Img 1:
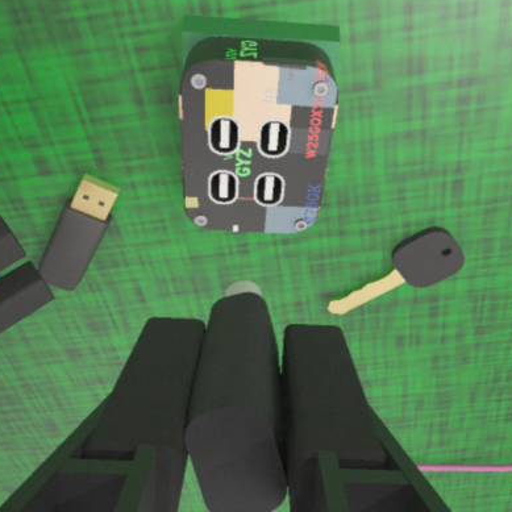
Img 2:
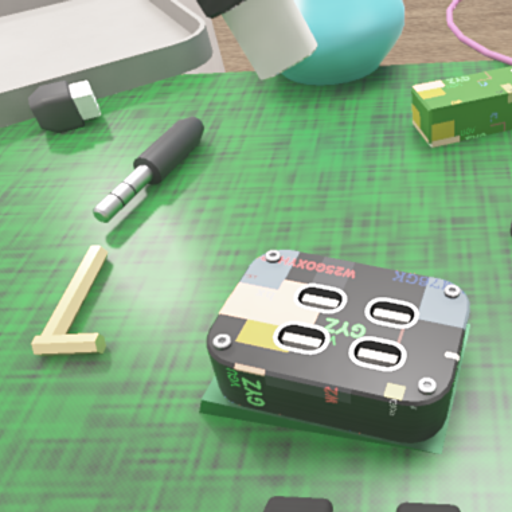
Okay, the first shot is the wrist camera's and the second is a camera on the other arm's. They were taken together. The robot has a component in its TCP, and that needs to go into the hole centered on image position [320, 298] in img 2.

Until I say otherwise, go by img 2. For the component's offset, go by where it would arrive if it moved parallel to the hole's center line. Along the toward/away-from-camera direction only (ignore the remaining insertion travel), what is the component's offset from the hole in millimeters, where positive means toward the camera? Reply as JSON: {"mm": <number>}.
{"mm": 5.9}

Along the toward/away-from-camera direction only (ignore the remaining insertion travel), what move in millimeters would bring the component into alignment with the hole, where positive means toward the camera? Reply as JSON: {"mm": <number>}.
{"mm": -5.9}

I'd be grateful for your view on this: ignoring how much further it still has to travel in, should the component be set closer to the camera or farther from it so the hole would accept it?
farther

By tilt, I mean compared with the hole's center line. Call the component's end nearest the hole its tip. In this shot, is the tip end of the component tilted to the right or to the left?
It's tilted to the right.

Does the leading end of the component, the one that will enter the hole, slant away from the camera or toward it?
toward

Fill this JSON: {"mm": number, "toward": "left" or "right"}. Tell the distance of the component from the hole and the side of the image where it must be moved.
{"mm": 2.1, "toward": "right"}

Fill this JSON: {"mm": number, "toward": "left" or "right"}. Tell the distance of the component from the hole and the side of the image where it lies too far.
{"mm": 2.1, "toward": "left"}
